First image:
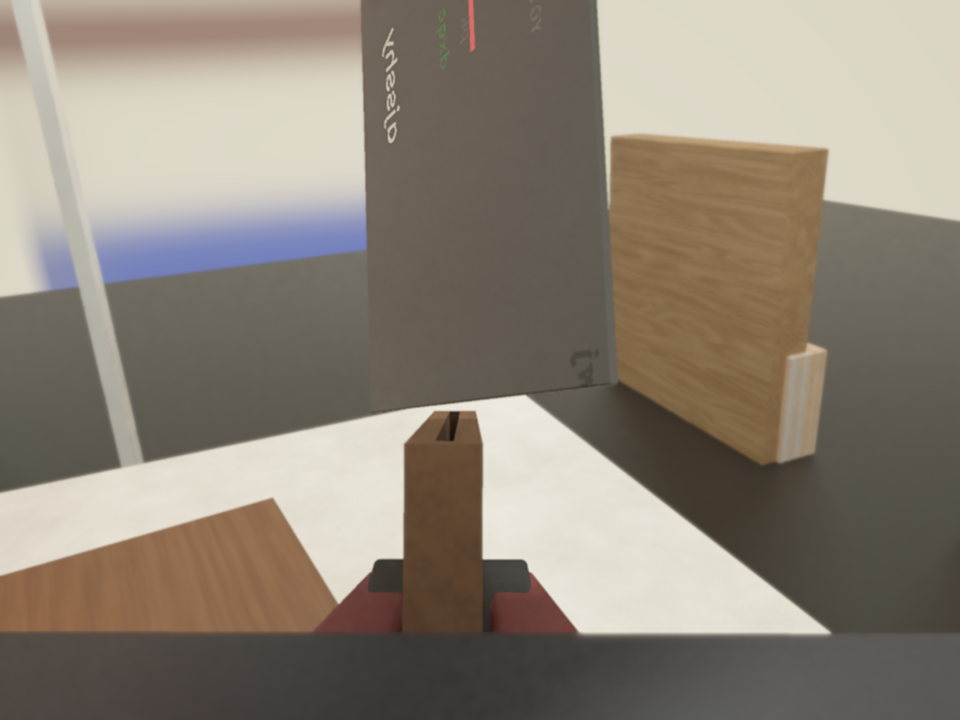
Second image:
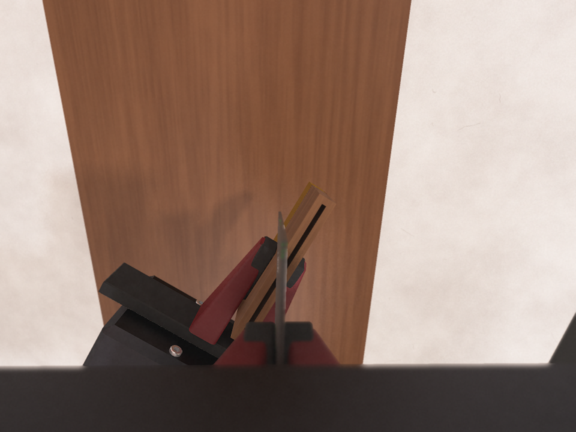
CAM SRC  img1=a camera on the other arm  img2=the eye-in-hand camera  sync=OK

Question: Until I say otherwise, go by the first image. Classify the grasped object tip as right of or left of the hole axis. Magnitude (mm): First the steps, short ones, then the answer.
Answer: Tip at (462, 402), hole at (451, 421)
Gap along the axis ≈ 2.6 mm
Pushed straight in, it lands at (462, 424)
Its miss has a component of 10.9 px right
Scale that way ≈ 8.36 px/mm
Offset = 10.9 / 8.36 = 1.3 mm
So: Right, 1.3 mm

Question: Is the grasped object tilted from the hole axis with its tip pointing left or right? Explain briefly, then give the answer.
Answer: Tip at (462, 402)
30 mm back along its center line: (453, 151)
If it were straight, that would be at (463, 144)
The difference has a component of 10.2 px left
At about 8.48 px/mm, that's 10.2 / 8.48 = 1.2 mm
Its tail end leans asin(1.2 / 30) = 2° that way, so its tip points right
So: Right

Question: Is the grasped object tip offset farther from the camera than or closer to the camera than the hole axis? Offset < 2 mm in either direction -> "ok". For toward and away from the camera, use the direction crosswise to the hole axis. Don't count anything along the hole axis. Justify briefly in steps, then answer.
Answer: The first image: tip at (462, 402), hole at (451, 421)
The second image: tip at (277, 290), hole at (282, 272)
Let g be the gap along the axis, d the offset away from the first image's camera, and s the offset to the right in the first image
s ≈ 1.3 mm
In the first image it looks 2.2 mm out along the axis: 1.0 g + 0.06 d = 2.2
In the second image it looks 6.0 mm out along the axis: 0.27 g - 0.82 d + 0.51 s = 6.0
Solving: g = 2.5 mm, d = -5.7 mm
So: Closer

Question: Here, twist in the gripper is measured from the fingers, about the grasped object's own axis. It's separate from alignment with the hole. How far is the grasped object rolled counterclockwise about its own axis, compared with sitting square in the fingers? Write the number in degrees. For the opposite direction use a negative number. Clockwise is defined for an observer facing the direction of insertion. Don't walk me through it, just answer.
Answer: -2

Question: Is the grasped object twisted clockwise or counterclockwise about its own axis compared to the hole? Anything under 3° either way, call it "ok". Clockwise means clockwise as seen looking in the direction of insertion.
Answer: Counterclockwise

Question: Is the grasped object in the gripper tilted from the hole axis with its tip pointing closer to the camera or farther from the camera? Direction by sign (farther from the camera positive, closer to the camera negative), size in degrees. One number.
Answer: -5

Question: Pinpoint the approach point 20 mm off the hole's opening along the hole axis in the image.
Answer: (452, 259)

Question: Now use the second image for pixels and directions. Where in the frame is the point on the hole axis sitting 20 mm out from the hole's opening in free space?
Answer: (282, 290)

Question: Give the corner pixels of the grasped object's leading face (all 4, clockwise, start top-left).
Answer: (278, 215), (280, 215), (276, 362), (273, 362)

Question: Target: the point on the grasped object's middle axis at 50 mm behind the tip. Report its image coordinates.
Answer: (277, 337)

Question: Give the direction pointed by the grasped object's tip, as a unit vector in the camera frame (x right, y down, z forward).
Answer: [-0.02, -0.07, 1.00]

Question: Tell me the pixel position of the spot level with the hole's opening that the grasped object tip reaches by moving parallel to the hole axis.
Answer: (277, 287)
